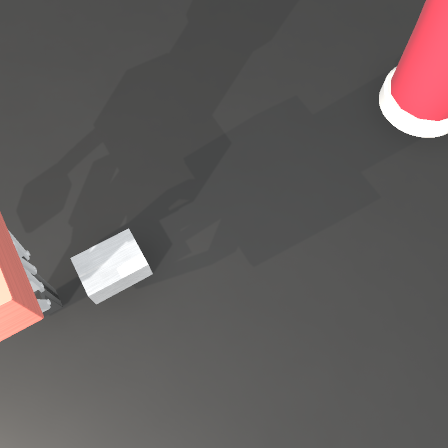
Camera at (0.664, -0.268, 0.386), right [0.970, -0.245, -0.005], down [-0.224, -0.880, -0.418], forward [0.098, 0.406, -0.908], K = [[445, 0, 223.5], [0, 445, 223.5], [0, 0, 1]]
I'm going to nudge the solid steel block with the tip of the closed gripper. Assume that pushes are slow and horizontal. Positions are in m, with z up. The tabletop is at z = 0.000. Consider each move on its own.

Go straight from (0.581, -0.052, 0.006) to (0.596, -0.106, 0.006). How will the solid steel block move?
It slides along with almost no turn.

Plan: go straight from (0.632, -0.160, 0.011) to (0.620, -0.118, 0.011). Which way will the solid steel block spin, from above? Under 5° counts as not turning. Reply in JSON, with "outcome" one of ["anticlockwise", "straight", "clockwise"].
{"outcome": "anticlockwise"}

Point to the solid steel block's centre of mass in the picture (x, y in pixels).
(112, 266)

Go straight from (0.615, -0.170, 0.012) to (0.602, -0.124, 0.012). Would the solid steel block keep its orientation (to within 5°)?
Yes

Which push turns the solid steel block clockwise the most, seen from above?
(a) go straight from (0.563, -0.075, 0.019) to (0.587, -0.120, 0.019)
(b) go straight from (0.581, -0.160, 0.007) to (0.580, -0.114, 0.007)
(b)

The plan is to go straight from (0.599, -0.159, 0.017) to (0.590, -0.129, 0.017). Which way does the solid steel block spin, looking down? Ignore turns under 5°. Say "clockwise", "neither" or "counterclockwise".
clockwise

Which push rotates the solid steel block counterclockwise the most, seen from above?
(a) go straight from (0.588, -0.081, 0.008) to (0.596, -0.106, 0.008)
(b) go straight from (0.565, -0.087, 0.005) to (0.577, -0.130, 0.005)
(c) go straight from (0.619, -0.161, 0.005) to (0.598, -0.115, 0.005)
(b)
